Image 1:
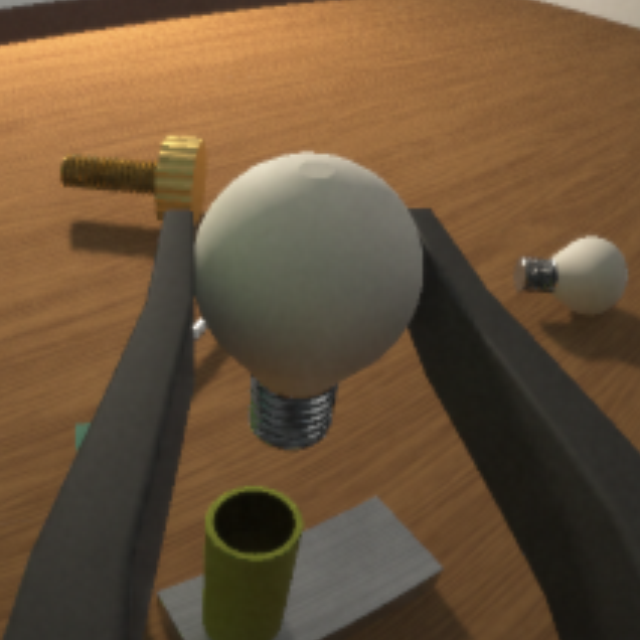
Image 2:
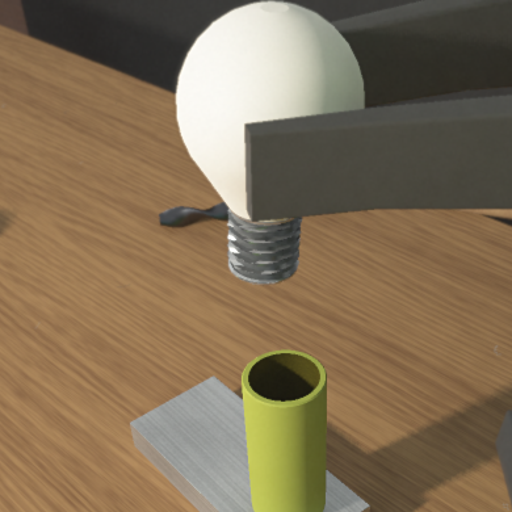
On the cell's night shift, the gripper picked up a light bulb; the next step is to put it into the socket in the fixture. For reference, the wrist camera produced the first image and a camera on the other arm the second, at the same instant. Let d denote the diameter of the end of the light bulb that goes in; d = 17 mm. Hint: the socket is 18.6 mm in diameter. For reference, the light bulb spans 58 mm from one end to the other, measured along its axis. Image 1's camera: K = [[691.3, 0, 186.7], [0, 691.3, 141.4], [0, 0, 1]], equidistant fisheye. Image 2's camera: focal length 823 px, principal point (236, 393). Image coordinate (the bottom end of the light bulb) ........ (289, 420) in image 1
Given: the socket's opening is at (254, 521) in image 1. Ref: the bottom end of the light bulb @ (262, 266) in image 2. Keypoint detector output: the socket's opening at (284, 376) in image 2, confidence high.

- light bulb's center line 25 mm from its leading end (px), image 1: (300, 331)
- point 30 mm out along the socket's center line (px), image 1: (264, 435)
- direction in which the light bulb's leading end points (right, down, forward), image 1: [0.02, 0.89, 0.46]
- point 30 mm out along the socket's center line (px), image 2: (280, 280)
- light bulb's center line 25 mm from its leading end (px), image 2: (267, 168)
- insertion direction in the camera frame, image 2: [0.07, 0.73, 0.68]
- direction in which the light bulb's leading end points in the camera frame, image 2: [-0.02, 0.73, 0.68]
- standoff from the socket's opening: 0.031 m
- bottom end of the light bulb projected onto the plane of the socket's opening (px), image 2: (268, 365)
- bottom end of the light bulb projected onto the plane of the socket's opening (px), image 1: (277, 511)
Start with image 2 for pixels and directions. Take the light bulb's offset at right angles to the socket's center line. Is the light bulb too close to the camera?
No.
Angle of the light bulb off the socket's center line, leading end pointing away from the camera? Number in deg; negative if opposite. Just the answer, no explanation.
0
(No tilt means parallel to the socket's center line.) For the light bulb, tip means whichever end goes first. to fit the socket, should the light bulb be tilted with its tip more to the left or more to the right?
right
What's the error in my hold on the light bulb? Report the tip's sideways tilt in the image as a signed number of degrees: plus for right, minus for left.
-5°
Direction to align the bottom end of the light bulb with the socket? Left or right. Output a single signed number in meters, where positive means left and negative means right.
-0.004
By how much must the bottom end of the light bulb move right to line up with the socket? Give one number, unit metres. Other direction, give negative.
0.004
